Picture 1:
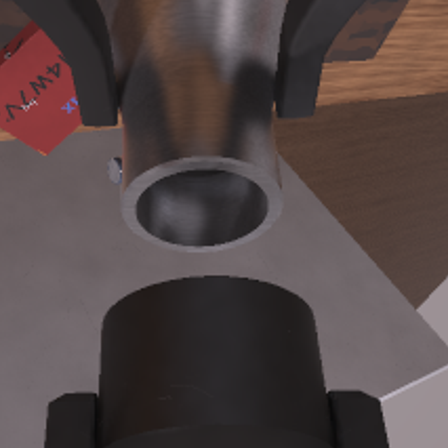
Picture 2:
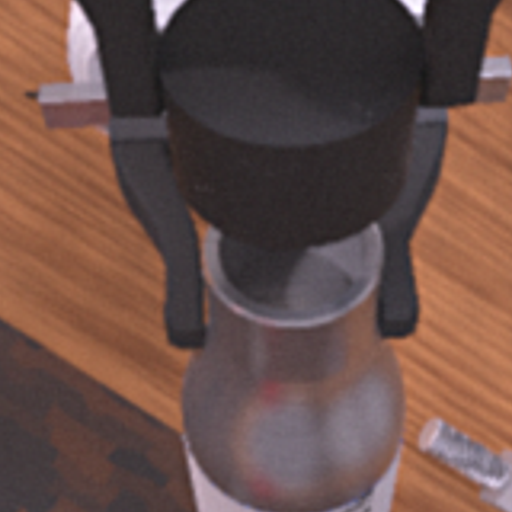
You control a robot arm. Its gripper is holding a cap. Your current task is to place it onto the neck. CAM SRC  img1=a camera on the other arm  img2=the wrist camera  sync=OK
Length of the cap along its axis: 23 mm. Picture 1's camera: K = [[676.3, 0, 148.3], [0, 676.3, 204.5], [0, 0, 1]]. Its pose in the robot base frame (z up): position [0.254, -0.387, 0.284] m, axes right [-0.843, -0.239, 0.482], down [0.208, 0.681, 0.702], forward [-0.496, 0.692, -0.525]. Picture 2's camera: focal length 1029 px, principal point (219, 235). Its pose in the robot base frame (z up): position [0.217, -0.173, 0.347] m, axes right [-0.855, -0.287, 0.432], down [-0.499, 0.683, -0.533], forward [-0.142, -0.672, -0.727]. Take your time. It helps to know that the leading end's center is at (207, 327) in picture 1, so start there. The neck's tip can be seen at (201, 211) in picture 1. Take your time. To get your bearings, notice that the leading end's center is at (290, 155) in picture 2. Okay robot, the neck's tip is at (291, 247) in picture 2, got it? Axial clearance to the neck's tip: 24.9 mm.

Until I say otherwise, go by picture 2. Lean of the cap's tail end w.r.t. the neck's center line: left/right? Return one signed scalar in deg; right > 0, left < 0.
0
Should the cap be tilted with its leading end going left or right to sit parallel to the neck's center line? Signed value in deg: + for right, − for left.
0
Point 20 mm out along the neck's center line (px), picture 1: (206, 301)
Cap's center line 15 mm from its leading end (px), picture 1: (211, 412)
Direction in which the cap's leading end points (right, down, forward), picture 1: [0.00, -0.81, 0.59]
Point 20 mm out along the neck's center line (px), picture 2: (291, 174)
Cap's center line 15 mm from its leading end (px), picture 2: (290, 86)
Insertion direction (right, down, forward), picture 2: [0.06, 0.60, 0.80]
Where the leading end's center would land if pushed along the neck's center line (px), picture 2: (291, 249)
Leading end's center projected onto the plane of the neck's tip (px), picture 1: (201, 211)
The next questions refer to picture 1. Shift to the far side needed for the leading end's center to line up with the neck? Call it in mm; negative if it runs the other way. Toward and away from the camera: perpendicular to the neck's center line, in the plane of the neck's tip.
-0.3
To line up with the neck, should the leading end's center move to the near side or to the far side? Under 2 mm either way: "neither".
neither
